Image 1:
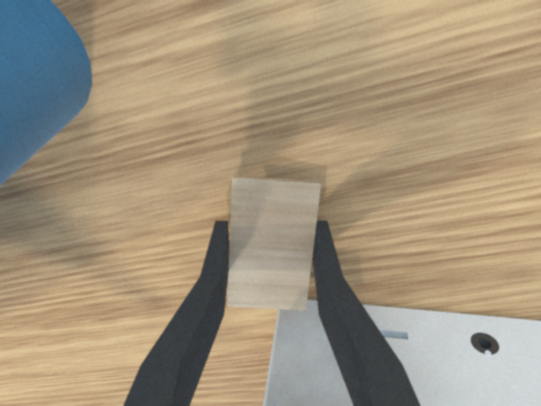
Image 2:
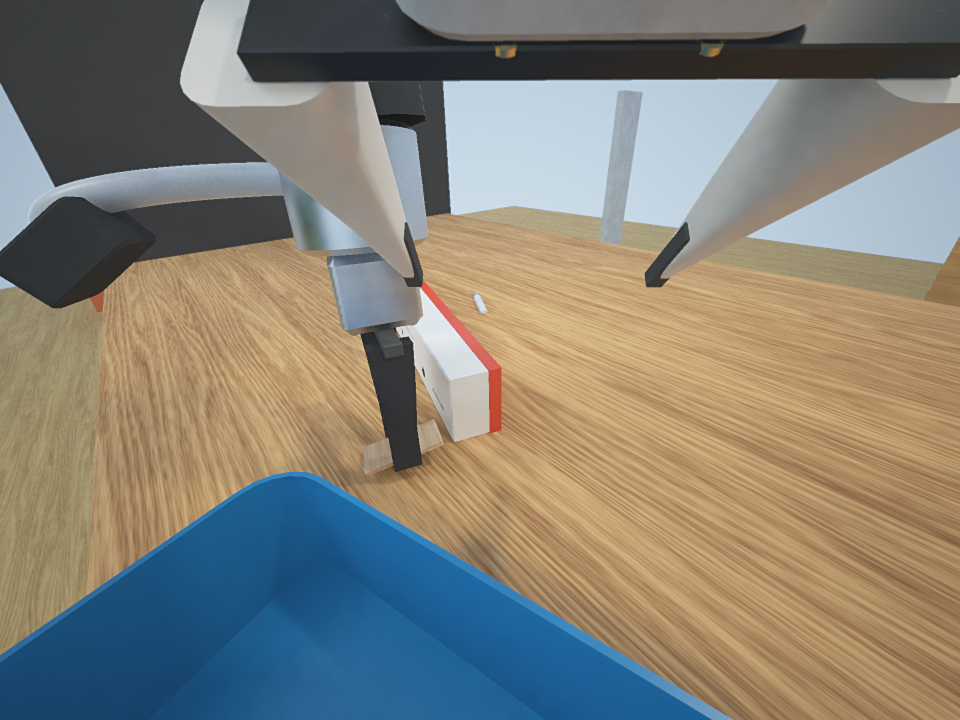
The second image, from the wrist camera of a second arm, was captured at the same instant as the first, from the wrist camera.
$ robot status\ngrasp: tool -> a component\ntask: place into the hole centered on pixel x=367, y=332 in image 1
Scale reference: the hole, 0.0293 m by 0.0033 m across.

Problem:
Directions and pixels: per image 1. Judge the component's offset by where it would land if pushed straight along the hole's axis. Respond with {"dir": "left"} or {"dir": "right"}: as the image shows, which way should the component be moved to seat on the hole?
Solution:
{"dir": "right"}

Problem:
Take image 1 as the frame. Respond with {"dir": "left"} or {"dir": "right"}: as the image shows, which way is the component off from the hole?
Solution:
{"dir": "left"}

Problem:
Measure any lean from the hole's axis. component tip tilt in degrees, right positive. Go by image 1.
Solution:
-3

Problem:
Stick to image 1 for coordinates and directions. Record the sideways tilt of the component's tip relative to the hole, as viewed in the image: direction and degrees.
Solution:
Left, 3°

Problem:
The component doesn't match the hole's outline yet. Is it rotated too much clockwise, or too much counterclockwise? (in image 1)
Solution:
It's rotated too much counterclockwise.

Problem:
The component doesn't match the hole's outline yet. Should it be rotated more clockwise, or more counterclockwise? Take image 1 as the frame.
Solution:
It should be rotated more clockwise.

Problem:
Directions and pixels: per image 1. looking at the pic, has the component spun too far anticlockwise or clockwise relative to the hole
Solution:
anticlockwise

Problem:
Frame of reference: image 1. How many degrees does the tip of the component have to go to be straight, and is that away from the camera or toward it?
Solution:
12°, away from the camera

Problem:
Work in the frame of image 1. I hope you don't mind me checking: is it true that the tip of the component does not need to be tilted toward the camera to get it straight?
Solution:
Yes

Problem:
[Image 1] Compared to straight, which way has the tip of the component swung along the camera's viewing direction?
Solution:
Toward the camera
